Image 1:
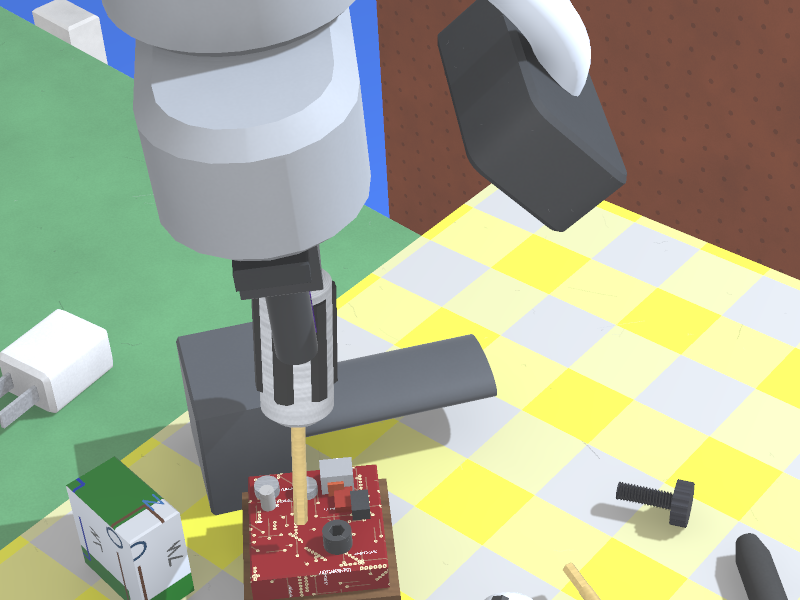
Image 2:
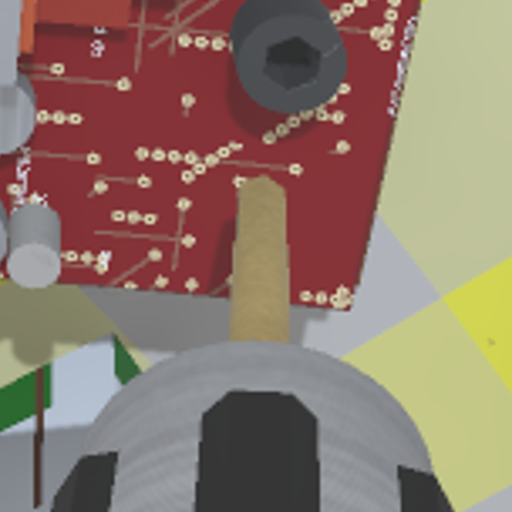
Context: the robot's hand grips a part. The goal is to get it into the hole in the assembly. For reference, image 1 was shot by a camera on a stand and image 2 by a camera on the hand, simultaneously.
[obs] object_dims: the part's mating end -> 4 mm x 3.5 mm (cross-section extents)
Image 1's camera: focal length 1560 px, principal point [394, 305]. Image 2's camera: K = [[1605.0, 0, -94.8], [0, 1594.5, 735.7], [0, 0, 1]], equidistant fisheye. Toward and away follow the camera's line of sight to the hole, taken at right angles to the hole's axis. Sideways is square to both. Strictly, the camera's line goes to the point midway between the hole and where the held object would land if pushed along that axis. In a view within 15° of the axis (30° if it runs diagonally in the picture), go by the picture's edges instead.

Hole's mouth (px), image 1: [336, 530]
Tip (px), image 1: [300, 521]
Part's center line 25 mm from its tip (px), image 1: [298, 452]
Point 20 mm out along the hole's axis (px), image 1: [331, 481]
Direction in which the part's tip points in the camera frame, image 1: [-0.01, 0.85, 0.52]
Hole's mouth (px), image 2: [292, 64]
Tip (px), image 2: [261, 196]
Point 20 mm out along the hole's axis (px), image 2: [330, 185]
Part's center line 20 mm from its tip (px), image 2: [259, 315]
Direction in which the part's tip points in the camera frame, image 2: [0.19, -0.68, 0.71]
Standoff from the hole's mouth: 3.6 mm
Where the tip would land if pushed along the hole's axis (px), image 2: [256, 175]
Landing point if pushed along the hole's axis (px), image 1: [301, 530]
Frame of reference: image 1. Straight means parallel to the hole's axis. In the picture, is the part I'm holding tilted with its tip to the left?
Yes
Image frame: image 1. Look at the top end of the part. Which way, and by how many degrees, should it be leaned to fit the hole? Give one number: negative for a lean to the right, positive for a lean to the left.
+4.0°
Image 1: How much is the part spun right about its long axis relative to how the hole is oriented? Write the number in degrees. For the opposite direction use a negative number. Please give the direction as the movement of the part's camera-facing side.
0.3
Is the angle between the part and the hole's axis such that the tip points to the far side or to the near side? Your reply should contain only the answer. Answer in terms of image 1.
Near side
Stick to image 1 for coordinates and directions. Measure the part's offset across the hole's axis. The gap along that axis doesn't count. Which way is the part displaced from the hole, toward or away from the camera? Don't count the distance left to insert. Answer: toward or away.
away
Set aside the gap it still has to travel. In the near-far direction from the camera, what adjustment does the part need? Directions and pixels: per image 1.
Move it nearer the camera.
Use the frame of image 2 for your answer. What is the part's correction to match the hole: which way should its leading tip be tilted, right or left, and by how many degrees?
Left, 5.0 degrees
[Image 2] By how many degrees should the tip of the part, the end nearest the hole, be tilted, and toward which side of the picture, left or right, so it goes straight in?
5.0° to the left
